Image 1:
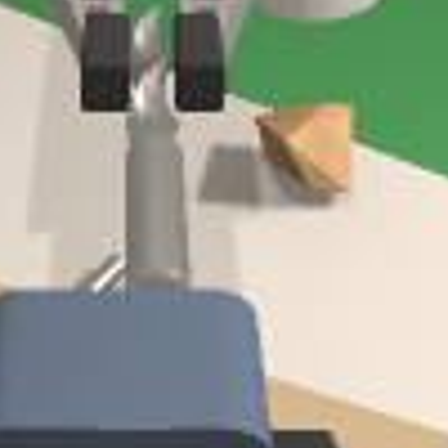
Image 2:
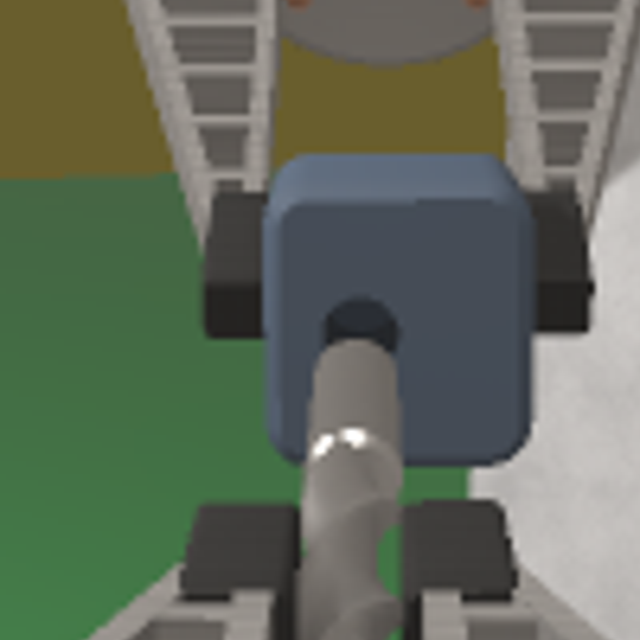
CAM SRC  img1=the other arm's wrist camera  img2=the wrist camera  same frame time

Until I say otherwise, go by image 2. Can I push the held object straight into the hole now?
Yes. It's lined up and straight, so guide it straight in.
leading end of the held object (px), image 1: [157, 295]
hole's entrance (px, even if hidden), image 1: [156, 395]
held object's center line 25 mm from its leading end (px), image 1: [155, 199]
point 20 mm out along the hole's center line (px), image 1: [154, 301]
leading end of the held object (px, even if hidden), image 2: [355, 376]
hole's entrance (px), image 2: [360, 335]
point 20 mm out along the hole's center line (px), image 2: [359, 376]
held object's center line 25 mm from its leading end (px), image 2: [354, 439]
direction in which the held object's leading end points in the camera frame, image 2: [-0.01, 0.00, 1.00]
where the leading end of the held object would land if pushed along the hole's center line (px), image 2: [357, 333]
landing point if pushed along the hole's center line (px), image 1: [160, 394]
